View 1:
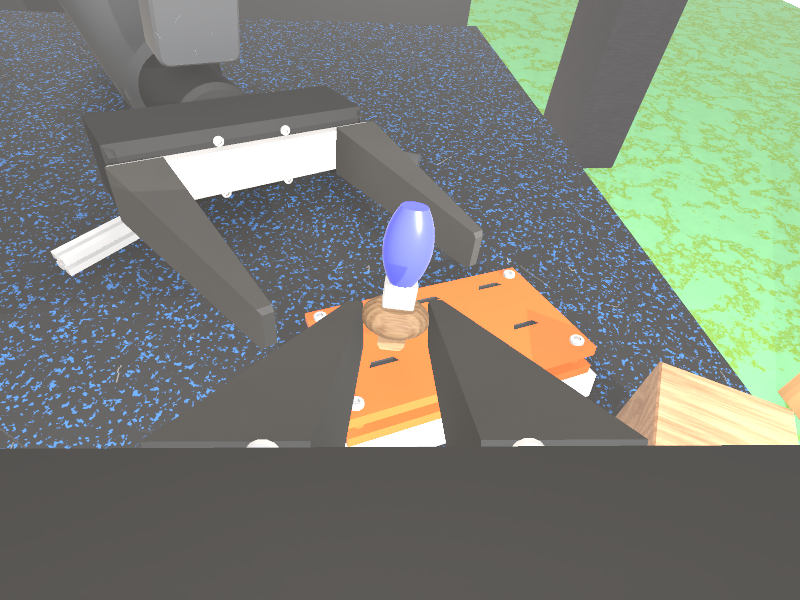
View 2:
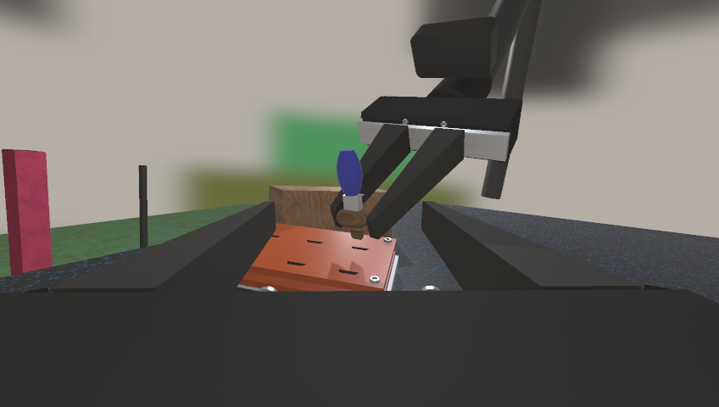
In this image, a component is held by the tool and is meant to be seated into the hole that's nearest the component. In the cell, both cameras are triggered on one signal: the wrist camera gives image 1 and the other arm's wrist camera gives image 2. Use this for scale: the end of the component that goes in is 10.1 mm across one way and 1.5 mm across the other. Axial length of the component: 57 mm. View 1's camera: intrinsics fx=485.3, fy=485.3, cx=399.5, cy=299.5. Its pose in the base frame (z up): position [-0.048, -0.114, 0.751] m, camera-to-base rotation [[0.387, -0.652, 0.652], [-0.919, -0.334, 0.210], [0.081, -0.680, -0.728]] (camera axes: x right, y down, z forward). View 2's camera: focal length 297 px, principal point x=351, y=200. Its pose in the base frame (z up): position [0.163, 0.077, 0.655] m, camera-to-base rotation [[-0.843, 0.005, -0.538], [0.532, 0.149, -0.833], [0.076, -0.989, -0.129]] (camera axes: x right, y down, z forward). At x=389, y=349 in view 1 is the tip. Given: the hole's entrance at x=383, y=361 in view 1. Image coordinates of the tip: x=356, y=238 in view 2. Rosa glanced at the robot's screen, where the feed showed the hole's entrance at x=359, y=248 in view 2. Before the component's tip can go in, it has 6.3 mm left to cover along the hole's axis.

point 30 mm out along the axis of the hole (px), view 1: x=382, y=298
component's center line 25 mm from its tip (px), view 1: x=399, y=293
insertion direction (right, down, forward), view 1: [-0.01, 0.80, 0.60]
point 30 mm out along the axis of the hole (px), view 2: x=361, y=205
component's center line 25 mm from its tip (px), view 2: x=352, y=202
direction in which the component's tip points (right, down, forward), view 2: [0.11, 0.96, 0.27]
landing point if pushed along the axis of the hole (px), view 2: x=356, y=247
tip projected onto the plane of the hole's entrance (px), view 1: x=389, y=361
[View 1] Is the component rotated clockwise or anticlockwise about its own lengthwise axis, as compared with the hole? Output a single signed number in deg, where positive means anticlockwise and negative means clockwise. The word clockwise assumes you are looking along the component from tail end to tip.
-21
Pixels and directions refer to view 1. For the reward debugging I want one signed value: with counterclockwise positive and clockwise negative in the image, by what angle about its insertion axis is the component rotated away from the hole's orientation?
-21°
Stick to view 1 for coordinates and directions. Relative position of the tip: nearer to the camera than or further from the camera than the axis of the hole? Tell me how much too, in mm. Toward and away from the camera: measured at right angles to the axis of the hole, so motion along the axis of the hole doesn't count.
0 mm
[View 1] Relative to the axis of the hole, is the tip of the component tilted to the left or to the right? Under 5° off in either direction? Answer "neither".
left
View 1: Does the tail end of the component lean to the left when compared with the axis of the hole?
no
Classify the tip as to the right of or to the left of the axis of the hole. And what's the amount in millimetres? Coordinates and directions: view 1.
2 mm right
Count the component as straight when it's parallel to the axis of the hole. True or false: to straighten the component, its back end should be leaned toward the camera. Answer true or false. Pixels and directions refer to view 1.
true
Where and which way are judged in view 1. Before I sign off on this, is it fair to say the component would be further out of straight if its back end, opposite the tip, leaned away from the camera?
Yes
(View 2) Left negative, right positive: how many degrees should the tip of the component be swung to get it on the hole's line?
-8°
